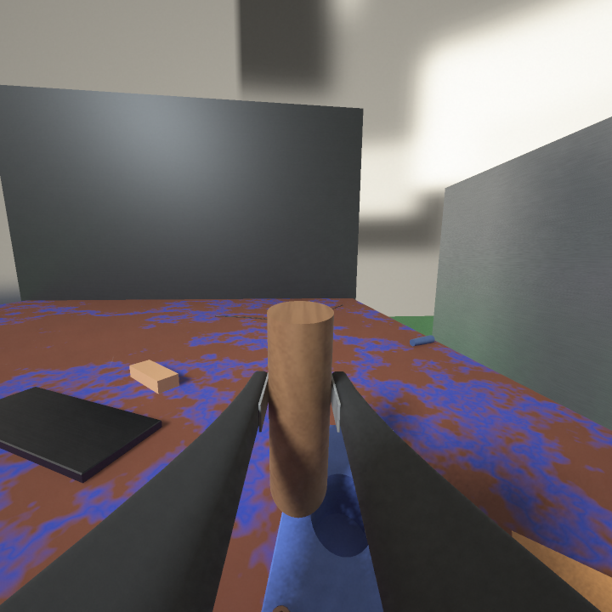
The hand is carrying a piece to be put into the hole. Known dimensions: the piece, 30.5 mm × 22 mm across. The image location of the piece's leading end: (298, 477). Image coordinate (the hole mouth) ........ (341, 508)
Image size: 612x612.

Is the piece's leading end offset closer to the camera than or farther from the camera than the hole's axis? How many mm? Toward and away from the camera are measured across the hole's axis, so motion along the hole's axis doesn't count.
farther, 6 mm
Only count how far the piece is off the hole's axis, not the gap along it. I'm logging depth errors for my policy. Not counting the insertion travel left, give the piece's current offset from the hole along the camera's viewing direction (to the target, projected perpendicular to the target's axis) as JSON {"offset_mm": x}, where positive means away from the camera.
{"offset_mm": 6}
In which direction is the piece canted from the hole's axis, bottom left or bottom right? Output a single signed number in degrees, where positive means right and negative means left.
-1
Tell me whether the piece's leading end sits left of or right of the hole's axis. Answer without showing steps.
left
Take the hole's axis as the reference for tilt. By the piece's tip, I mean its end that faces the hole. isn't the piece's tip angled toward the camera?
no
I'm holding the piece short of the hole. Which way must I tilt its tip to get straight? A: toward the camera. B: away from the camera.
A
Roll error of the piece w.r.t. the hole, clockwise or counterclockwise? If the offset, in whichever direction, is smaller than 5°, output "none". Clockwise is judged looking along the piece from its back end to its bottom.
counterclockwise
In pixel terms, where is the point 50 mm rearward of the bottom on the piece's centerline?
(300, 357)
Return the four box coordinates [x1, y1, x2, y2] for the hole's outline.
[310, 474, 374, 557]
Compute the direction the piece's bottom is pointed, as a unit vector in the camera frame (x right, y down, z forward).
[-0.01, 0.98, 0.21]
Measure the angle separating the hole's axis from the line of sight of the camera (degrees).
43°
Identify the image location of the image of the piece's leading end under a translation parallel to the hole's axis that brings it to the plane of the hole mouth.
(298, 490)
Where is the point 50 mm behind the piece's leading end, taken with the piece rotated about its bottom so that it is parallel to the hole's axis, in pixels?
(299, 354)
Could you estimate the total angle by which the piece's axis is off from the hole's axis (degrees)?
3°
